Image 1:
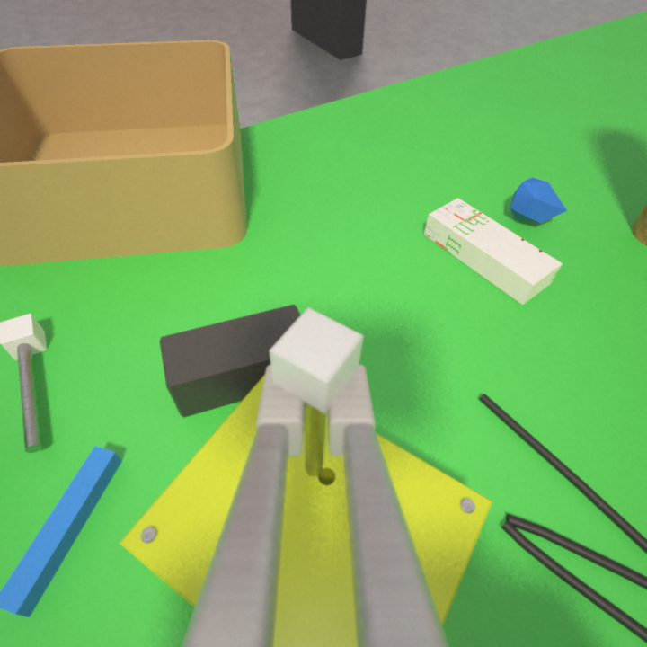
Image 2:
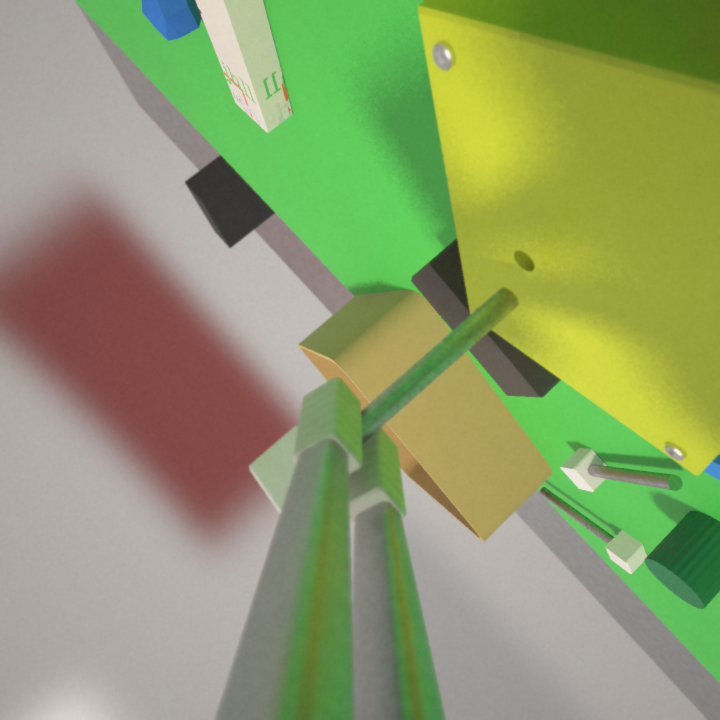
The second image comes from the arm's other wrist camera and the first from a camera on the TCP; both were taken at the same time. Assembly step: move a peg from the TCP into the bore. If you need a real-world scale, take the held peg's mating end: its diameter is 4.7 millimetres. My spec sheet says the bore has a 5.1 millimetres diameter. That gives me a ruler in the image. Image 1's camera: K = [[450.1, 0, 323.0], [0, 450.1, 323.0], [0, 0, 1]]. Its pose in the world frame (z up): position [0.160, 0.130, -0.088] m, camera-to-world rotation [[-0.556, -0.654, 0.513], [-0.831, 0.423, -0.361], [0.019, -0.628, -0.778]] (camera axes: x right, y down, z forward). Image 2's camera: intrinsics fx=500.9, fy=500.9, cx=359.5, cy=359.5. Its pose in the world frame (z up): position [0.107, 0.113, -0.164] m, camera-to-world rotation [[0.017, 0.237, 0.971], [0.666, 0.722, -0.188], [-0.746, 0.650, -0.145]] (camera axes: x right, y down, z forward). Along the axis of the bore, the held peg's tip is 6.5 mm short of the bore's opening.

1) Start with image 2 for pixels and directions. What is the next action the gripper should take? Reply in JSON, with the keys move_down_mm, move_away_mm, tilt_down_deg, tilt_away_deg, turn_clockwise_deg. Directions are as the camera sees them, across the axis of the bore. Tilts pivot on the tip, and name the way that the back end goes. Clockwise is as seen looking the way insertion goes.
{"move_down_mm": -3.3, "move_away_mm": -1.6, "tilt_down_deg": 0, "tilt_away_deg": 0, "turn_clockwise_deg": 0}
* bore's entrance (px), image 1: (326, 476)
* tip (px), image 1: (313, 468)
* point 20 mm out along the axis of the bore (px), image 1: (328, 447)
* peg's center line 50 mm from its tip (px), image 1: (316, 366)
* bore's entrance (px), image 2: (524, 261)
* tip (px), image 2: (509, 297)
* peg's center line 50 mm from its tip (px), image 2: (311, 471)
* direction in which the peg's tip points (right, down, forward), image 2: [0.75, -0.64, 0.15]
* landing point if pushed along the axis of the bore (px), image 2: (532, 276)
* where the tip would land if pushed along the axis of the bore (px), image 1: (313, 476)
